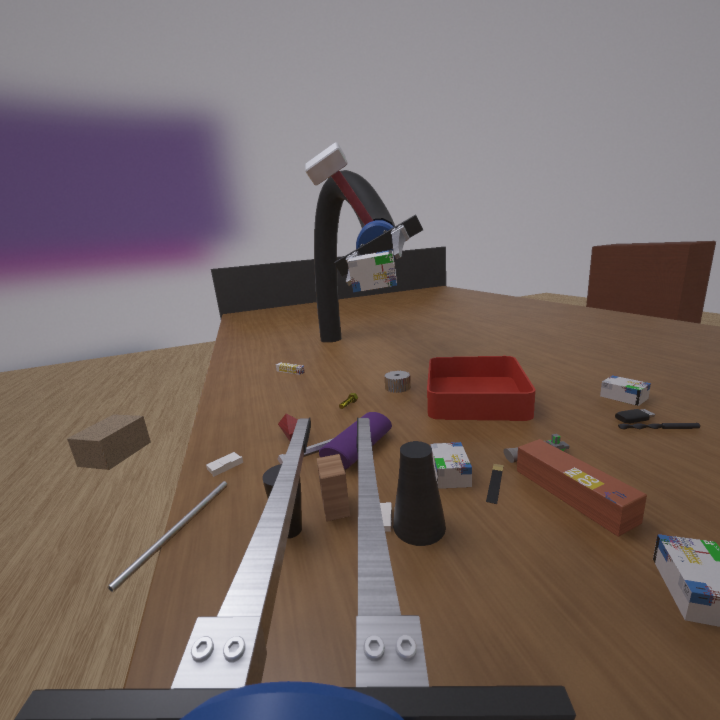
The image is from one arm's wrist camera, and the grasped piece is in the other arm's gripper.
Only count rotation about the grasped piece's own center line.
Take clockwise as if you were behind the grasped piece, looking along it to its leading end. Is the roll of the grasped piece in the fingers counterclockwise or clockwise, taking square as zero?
Counterclockwise

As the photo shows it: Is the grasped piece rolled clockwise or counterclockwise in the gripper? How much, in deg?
Clockwise, 20°
